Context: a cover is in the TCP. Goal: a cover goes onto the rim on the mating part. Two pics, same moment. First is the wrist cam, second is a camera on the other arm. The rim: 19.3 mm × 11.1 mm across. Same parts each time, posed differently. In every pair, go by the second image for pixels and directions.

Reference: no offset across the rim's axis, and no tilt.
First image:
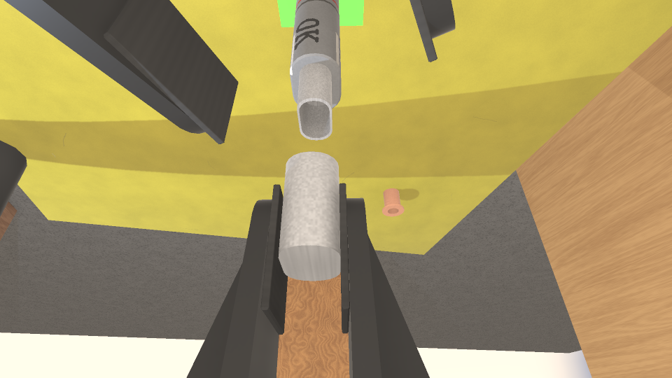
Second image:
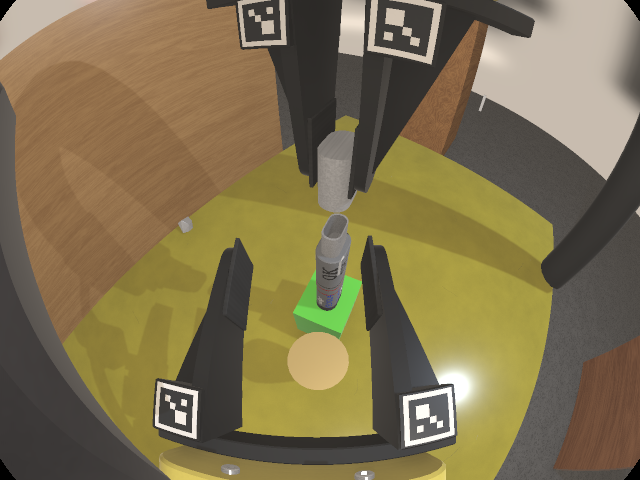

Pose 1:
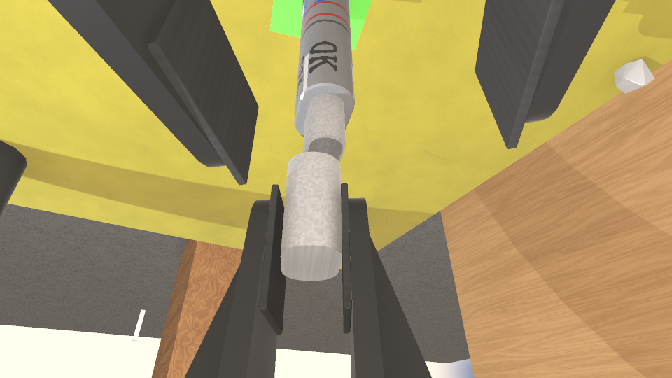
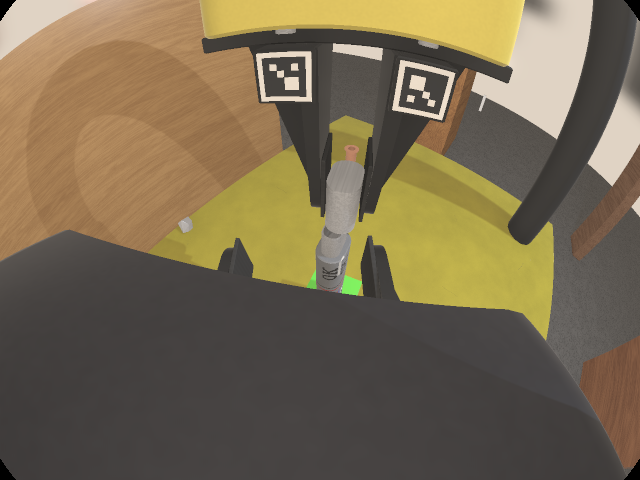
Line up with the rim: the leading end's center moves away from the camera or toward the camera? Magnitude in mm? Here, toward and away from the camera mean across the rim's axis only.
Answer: Toward, 2 mm
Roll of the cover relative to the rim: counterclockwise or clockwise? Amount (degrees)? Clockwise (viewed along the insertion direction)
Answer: Counterclockwise, 8°
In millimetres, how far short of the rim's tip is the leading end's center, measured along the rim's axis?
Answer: 6 mm

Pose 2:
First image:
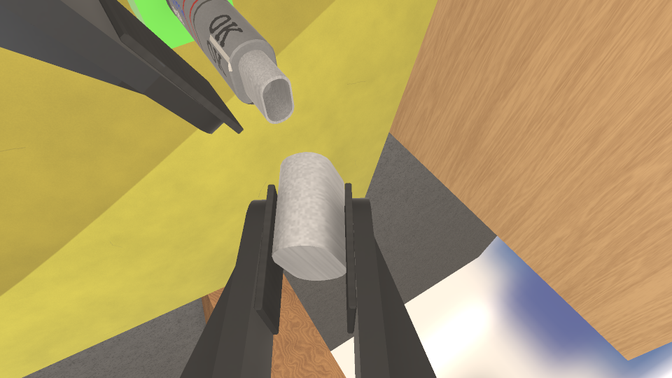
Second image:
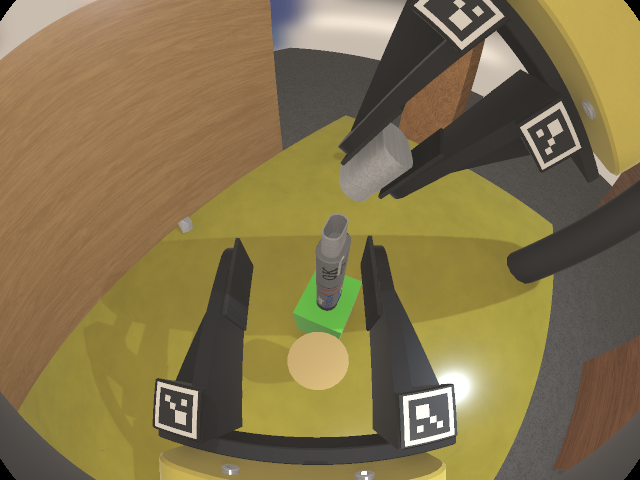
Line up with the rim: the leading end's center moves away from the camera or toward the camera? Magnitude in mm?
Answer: Toward, 1 mm
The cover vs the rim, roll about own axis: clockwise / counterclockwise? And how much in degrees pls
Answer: Counterclockwise, 21°
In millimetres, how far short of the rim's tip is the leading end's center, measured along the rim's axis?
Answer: 32 mm

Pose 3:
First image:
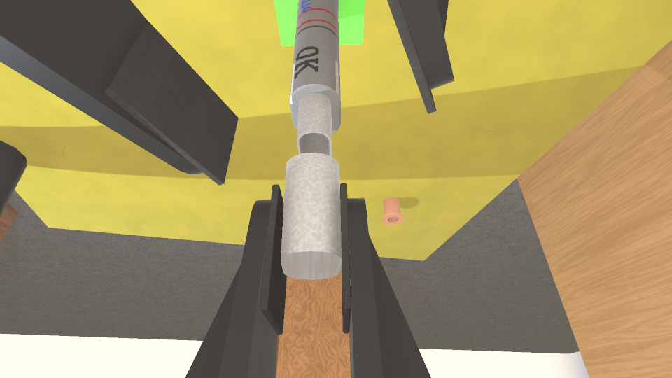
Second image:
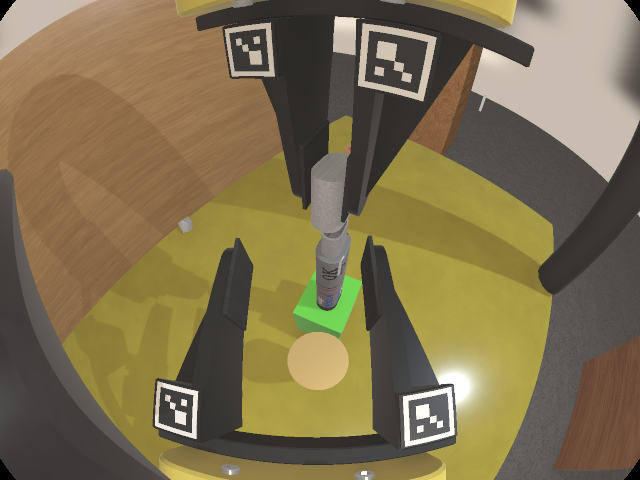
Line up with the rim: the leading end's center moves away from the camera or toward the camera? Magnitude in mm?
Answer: Away, 6 mm
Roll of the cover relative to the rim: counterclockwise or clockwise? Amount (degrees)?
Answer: Clockwise, 4°
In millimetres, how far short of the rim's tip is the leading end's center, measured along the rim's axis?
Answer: 15 mm

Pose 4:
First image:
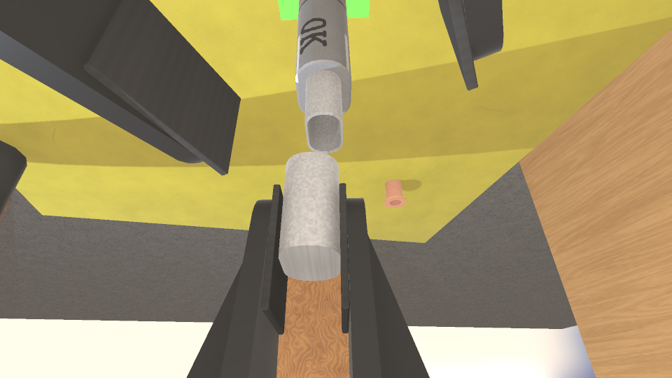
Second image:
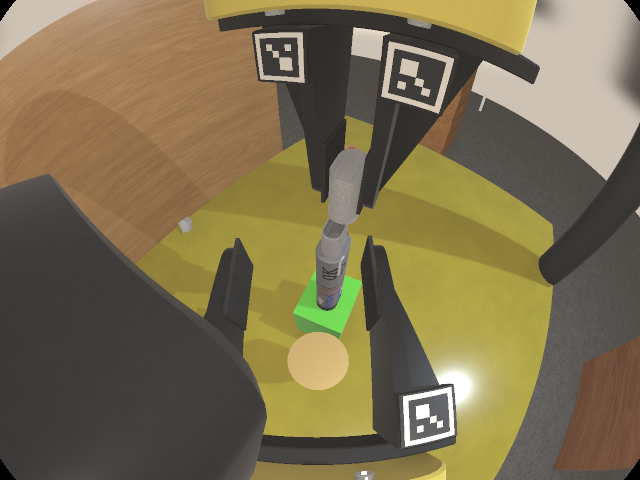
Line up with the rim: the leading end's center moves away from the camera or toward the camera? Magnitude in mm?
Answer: Toward, 3 mm
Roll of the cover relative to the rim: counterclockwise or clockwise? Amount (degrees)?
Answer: 0°
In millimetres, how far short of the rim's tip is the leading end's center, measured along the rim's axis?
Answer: 12 mm
